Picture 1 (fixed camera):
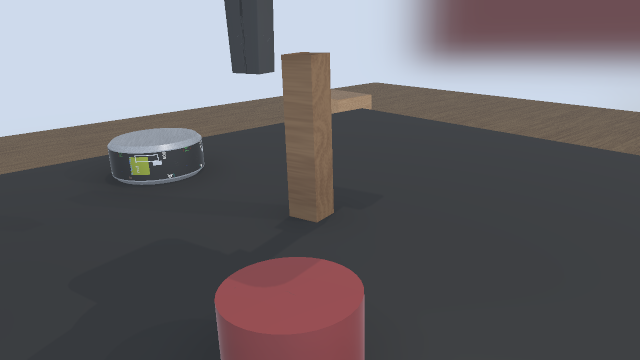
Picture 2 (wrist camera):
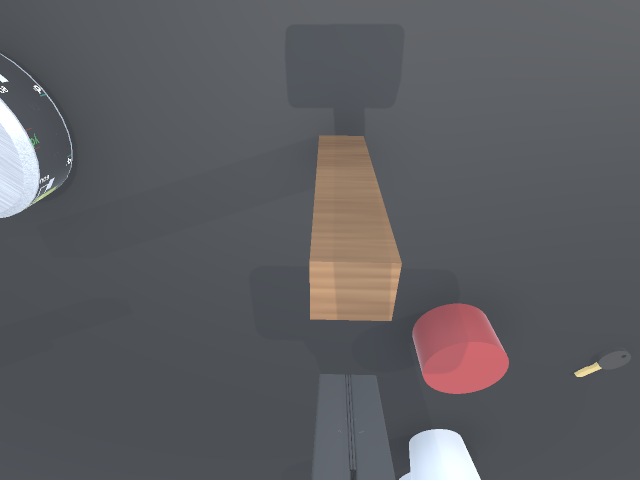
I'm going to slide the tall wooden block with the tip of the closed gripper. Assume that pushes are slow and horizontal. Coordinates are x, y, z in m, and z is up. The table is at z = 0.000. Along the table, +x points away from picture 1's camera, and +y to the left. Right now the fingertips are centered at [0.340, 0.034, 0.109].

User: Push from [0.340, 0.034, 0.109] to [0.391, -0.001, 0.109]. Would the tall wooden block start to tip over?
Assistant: Yes
